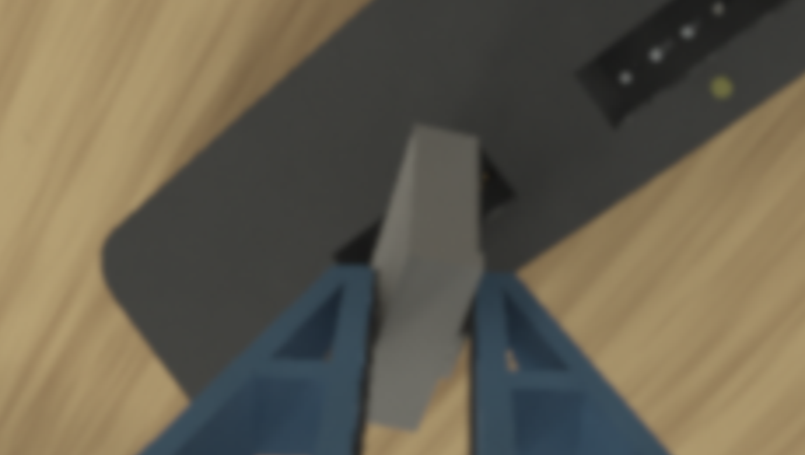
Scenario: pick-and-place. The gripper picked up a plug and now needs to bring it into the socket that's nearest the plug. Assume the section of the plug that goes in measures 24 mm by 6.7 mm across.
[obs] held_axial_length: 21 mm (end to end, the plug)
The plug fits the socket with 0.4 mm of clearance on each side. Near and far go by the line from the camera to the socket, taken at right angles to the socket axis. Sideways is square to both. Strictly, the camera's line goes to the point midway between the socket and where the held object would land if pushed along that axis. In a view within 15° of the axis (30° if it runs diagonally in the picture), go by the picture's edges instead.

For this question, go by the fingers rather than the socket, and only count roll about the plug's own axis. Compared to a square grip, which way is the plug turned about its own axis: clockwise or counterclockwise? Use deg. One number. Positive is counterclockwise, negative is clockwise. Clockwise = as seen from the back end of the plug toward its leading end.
-12
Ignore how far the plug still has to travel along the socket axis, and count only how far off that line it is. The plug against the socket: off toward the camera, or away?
toward the camera
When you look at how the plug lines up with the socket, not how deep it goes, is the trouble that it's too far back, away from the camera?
No
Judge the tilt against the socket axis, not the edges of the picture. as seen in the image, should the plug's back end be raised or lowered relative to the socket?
it should be raised.
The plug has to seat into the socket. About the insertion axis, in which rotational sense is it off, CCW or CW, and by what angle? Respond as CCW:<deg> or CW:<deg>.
CCW:31
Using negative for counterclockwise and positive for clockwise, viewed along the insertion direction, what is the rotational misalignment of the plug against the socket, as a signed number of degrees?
-31°
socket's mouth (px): [420, 228]
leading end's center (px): [419, 211]
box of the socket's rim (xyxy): [330, 144, 519, 304]
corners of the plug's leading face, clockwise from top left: [415, 122], [477, 135], [422, 290], [367, 279]
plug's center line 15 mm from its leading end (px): [414, 310]
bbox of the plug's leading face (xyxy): [367, 122, 477, 290]
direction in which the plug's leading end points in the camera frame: [0.06, -0.64, 0.77]
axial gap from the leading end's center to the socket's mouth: 4 mm
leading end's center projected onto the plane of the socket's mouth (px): [434, 199]
